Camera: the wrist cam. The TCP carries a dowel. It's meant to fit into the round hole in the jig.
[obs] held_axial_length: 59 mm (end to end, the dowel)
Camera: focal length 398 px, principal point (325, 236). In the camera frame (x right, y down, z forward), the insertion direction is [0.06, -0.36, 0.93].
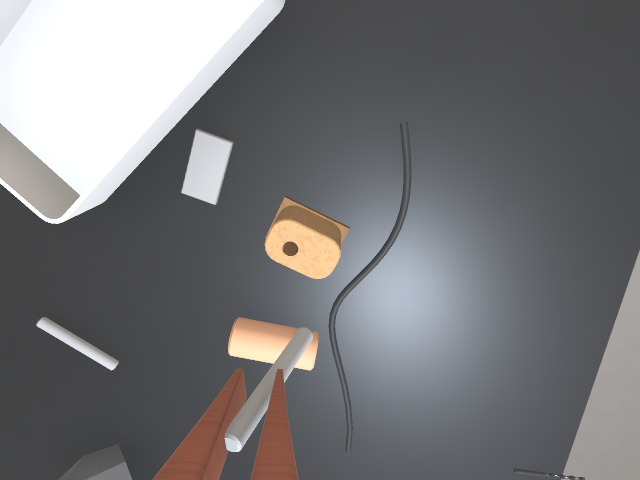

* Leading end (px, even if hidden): (306, 333)
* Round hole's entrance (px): (290, 248)
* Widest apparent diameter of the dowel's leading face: 13 px
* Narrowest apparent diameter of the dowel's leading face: 10 px
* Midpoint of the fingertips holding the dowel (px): (261, 382)
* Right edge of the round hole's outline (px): (298, 250)
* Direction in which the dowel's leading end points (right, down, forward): [0.35, -0.37, 0.86]
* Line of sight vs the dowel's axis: 43°
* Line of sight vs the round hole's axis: 24°
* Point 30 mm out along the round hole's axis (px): (281, 273)
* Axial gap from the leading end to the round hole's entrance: 51.2 mm
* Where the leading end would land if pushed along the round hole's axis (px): (315, 279)
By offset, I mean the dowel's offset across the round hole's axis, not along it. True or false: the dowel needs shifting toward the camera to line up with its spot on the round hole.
True
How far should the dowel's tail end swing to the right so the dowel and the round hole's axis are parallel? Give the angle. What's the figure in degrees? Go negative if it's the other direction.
16
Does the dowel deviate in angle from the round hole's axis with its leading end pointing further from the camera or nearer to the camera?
Nearer
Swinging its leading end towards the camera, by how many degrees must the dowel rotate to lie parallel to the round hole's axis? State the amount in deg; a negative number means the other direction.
-7
